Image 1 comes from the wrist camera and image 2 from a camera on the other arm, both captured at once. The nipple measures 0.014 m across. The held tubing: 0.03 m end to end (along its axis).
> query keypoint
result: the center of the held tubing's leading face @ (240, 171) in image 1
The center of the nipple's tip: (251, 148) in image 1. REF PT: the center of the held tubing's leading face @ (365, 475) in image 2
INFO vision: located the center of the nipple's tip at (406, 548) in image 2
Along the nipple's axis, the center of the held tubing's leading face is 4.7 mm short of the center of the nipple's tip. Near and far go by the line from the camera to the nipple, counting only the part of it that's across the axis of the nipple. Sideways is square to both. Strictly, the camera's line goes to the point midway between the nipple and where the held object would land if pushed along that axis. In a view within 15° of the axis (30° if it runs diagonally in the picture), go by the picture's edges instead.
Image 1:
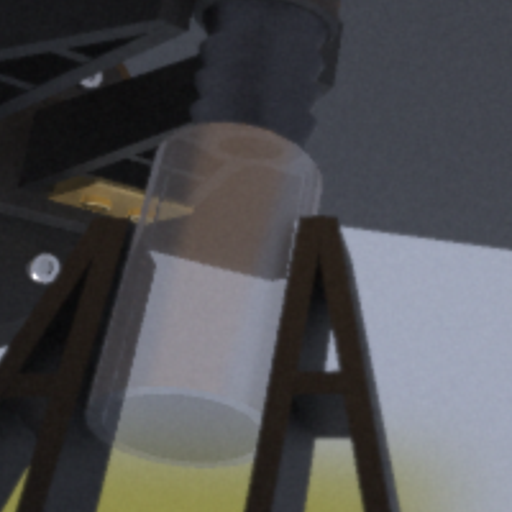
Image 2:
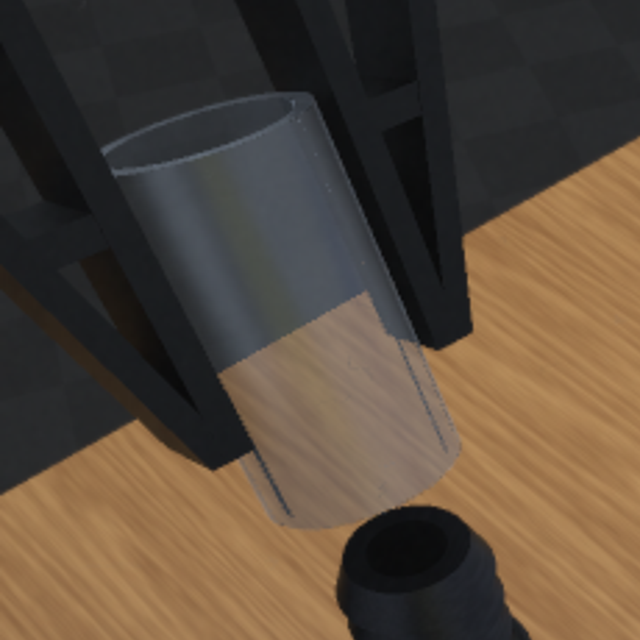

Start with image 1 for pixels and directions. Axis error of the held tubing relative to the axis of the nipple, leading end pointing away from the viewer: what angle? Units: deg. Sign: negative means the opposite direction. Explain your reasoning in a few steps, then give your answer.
If it were straight, the held tubing would be seen about 71° from end-on
It's seen about 55° from end-on
Its tail end leans 71 - 55 = 16° toward the viewer, so its leading end points away from the viewer
Answer: 16
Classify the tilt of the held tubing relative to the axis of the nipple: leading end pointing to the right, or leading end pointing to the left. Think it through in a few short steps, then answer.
Leading end at (240, 171)
30 mm back along its center line: (183, 429)
If it were straight, that would be at (206, 455)
The difference has a component of 25.4 px to the left
At about 10.97 px/mm, that's 25.4 / 10.97 = 2.3 mm
Its tail end leans asin(2.3 / 30) = 4° that way, so its leading end points to the right
Answer: Right
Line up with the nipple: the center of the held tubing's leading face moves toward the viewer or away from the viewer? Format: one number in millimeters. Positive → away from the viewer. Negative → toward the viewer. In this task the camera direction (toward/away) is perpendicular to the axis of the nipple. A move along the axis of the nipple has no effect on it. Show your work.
Image 1: leading end at (240, 171), nipple at (251, 148)
Image 2: leading end at (365, 475), nipple at (406, 548)
Let g be the gap along the axis, d the offset away from image 1's camera, and s the offset to the right in image 1
s ≈ -0.8 mm
In image 1 it looks 2.6 mm out along the axis: 0.94 g + 0.35 d = 2.6
In image 2 it looks 7.0 mm out along the axis: 0.74 g - 0.67 d + 0.06 s = 7.0
Solving: g = 4.7 mm, d = -5.3 mm
Answer: 5.3
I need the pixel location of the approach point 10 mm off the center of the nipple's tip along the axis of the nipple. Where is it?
(241, 233)
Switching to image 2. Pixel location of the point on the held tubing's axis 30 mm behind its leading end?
(199, 132)
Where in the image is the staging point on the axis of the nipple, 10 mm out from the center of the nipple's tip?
(377, 462)
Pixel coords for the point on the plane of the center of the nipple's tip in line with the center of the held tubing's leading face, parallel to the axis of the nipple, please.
(379, 515)
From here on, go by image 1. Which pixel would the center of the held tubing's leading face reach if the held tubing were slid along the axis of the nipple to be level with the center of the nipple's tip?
(245, 130)
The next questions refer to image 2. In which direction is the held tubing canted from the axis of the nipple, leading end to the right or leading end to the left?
Right
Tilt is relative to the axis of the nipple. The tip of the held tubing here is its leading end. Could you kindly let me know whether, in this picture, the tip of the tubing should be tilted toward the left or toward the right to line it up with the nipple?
The tip should be tilted toward the left.
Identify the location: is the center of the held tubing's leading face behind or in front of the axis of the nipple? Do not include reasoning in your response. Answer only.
Behind
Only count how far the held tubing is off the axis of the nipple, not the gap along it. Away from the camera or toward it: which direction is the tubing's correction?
Toward the camera.
